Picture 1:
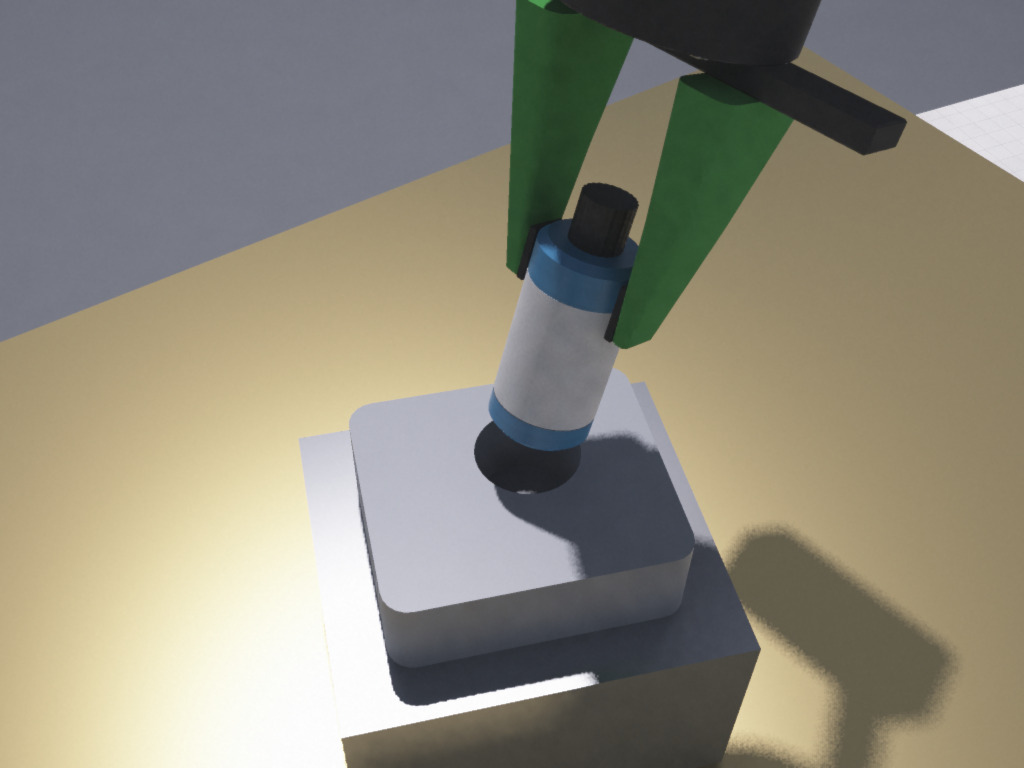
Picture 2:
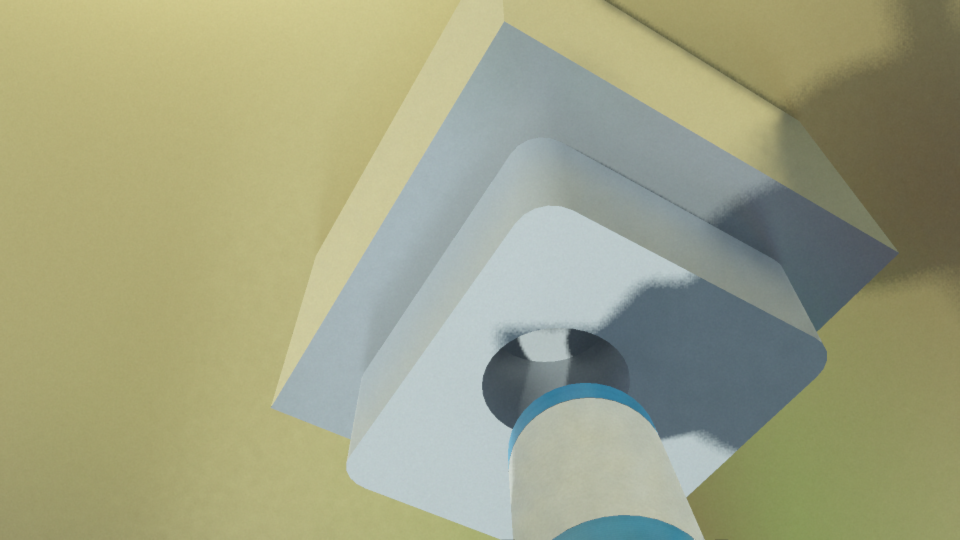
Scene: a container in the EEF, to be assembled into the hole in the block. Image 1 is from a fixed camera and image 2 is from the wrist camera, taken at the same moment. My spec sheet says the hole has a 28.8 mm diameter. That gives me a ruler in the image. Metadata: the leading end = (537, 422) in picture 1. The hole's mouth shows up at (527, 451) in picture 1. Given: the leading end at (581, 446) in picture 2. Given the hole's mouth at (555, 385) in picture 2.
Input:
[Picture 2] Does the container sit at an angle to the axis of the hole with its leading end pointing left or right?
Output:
Left

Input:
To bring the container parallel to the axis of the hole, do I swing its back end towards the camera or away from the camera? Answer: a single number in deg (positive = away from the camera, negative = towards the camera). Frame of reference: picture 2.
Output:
18

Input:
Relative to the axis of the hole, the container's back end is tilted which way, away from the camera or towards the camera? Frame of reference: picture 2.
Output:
Towards

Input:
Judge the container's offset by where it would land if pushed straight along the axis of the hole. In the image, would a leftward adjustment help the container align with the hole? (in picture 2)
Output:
Yes

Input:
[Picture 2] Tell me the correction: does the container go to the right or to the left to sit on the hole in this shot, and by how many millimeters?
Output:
To the left, 3.5 millimeters

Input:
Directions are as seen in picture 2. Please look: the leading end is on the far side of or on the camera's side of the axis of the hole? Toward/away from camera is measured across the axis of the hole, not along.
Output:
Far side

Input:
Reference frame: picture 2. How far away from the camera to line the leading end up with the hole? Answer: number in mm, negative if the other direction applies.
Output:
-1.2
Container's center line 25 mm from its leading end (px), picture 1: (563, 342)
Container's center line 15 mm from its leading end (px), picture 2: (592, 491)
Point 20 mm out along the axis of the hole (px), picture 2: (564, 463)
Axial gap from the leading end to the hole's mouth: 15.3 mm
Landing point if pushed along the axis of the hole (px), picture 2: (574, 388)
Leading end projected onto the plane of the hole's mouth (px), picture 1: (535, 460)

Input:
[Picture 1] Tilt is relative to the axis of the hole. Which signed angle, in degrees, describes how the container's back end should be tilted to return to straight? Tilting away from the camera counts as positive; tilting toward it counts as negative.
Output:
-13°

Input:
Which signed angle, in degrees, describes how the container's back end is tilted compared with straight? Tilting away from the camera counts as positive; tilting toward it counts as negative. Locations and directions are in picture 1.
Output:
+13°

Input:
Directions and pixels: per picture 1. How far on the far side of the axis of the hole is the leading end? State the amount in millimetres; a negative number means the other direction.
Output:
-3.0

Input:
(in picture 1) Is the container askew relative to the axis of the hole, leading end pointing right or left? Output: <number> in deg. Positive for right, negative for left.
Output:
-12
